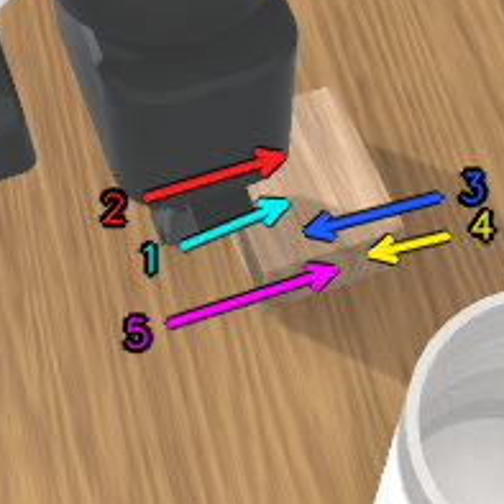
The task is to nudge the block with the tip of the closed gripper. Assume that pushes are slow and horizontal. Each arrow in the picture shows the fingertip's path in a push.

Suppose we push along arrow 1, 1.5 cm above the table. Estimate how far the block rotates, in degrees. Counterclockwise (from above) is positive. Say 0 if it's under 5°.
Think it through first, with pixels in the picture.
The push goes from (183, 245) to (283, 204).
In the picture, it goes mostly right.
The center of mass is at (298, 196).
The push's line passes through the center of mass.
Pushing right, through the center of mass, slides it with almost no turn.
Answer: 0
